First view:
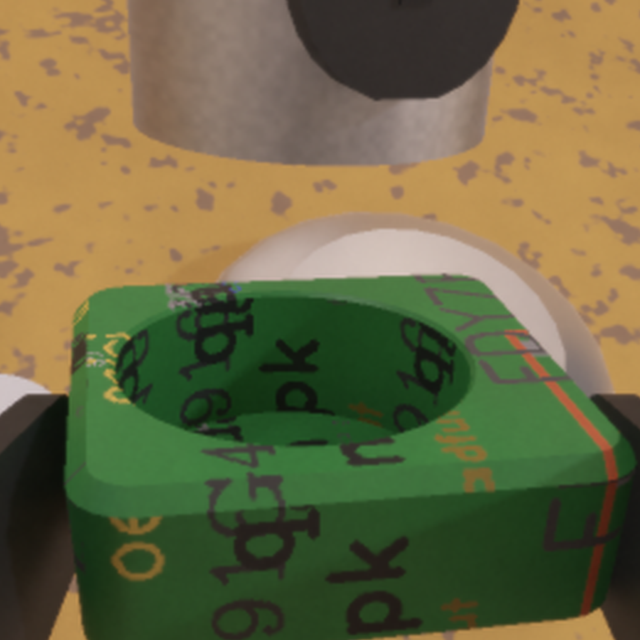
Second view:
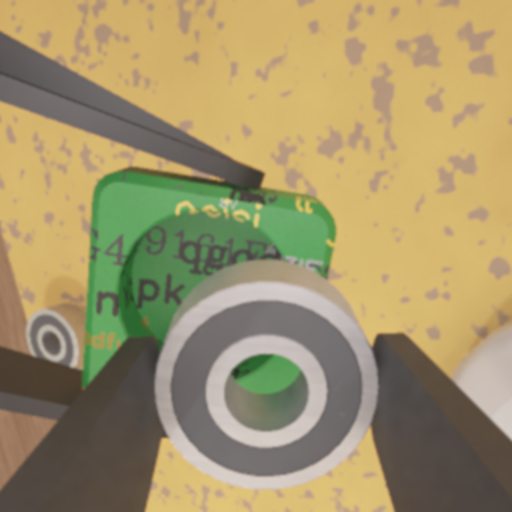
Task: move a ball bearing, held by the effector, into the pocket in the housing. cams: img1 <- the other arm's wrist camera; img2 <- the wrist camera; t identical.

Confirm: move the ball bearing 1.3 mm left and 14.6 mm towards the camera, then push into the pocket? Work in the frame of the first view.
Yes. It's already straight, so go ahead.
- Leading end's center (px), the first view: (309, 123)
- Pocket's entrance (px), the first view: (293, 356)
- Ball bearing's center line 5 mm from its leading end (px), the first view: (311, 77)
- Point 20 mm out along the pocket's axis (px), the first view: (296, 182)
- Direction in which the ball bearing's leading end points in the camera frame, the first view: [-0.04, 0.86, 0.52]
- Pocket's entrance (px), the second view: (206, 302)
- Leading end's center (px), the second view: (264, 359)
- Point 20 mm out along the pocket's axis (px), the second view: (199, 326)
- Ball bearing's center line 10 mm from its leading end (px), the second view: (265, 377)
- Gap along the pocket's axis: 22.8 mm
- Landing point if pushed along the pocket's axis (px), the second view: (264, 327)
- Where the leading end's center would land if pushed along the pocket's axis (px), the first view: (305, 309)
